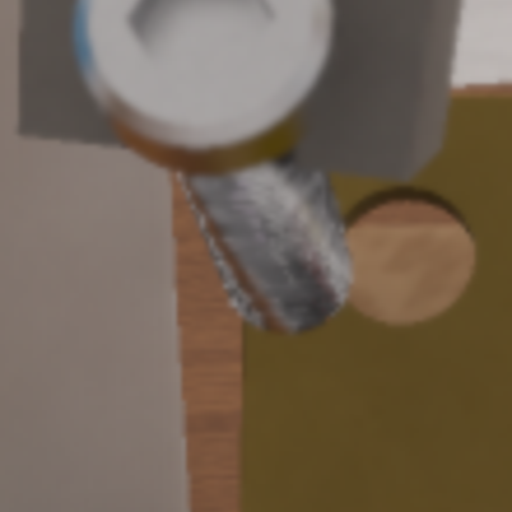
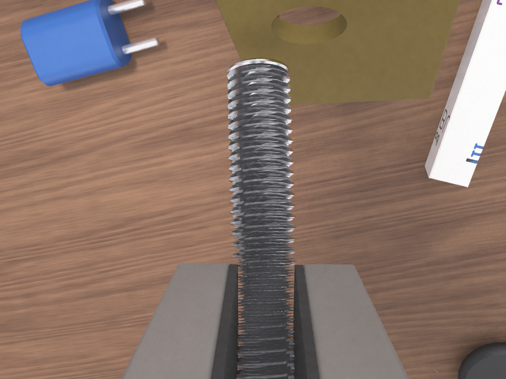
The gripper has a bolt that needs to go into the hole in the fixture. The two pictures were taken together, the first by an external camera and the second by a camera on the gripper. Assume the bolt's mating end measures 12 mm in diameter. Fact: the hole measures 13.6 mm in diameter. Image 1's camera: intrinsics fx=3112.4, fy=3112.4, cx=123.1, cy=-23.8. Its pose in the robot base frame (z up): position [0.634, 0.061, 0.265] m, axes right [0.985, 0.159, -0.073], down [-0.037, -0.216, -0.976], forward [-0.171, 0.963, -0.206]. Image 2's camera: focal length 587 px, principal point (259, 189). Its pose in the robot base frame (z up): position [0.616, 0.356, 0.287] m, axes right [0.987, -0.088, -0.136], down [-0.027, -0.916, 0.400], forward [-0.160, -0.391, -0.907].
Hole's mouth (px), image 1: (402, 254)
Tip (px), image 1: (289, 274)
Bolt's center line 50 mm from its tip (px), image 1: (228, 99)
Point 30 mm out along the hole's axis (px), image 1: (370, 136)
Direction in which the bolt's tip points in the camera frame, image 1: [0.14, 0.36, 0.92]
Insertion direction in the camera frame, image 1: [0.17, 0.41, 0.89]
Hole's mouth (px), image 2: (308, 26)
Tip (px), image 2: (258, 69)
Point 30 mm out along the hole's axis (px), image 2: (310, 188)
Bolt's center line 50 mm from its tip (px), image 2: (266, 345)
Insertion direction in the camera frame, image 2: [0.01, -0.97, 0.23]
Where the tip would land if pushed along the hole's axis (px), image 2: (258, 40)
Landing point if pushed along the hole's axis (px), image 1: (297, 295)
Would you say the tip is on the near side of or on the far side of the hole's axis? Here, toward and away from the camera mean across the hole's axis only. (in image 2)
Far side
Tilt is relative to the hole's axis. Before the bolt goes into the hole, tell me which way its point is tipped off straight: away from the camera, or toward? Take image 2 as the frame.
Toward
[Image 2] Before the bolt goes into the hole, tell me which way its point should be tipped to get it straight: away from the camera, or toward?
Away
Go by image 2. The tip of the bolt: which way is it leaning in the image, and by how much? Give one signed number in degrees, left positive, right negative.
2°
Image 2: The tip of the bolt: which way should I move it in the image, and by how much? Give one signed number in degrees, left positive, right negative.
-2°
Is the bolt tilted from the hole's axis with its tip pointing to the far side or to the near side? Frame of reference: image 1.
Far side
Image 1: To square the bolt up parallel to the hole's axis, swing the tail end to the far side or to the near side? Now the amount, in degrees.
Far side, 4°
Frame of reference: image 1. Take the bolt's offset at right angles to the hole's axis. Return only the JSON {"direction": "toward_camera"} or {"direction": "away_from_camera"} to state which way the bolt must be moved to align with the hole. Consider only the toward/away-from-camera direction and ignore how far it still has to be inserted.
{"direction": "away_from_camera"}
